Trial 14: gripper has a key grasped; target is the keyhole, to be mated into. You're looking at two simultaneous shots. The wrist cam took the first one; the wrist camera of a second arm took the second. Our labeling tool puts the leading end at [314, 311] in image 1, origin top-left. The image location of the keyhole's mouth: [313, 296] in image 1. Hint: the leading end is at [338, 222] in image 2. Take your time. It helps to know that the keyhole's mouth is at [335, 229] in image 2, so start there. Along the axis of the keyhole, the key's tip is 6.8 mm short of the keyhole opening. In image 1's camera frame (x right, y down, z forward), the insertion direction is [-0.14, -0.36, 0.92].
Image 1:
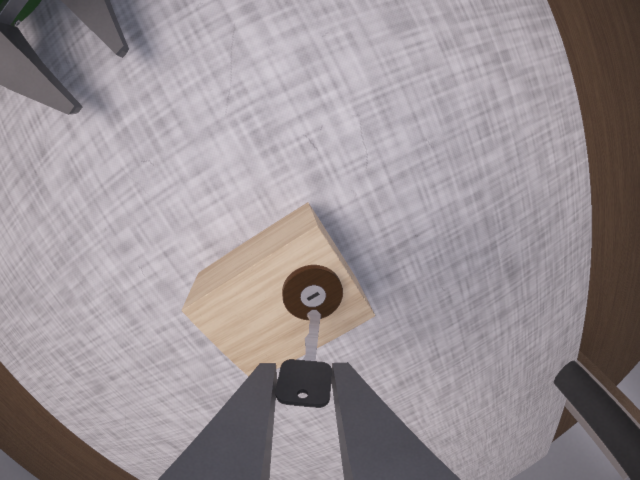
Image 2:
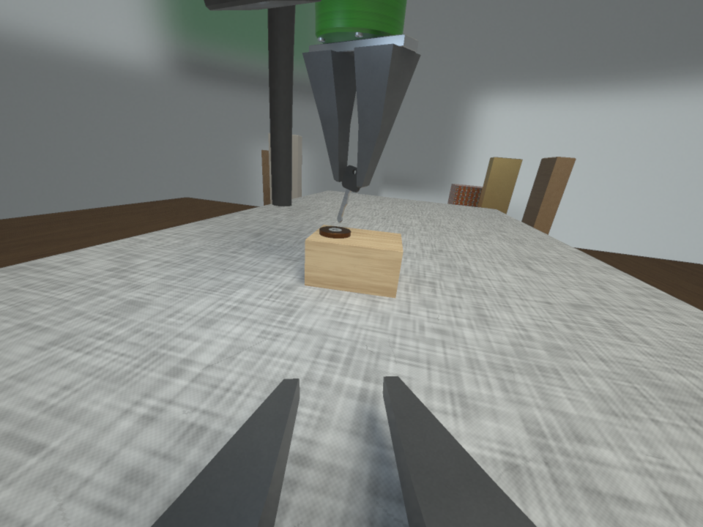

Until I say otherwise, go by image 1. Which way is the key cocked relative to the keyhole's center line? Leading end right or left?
Right
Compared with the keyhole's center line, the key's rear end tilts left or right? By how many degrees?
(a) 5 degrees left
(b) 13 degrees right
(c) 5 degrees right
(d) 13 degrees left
d
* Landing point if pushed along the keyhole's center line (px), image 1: [312, 303]
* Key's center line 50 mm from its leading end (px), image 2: [355, 169]
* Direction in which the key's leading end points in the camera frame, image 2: [-0.32, 0.87, 0.38]
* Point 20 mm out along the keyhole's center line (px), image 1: [318, 320]
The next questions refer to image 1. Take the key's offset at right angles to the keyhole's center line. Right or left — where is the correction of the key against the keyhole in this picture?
Right
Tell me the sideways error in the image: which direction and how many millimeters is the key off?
Left, 1 mm
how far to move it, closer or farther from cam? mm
closer, 4 mm
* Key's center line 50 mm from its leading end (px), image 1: [302, 400]
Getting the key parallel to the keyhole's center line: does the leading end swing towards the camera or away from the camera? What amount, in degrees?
Away, 5 degrees
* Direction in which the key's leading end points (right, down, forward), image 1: [0.08, -0.47, 0.88]
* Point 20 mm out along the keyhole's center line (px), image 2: [336, 208]
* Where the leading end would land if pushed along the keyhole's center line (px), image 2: [338, 229]
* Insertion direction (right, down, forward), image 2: [-0.09, 0.93, 0.36]
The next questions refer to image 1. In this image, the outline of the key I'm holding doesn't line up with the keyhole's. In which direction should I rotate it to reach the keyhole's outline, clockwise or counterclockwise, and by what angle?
Counterclockwise, 32°.
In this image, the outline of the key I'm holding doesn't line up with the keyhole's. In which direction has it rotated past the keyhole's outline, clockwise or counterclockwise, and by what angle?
Clockwise, 32°.
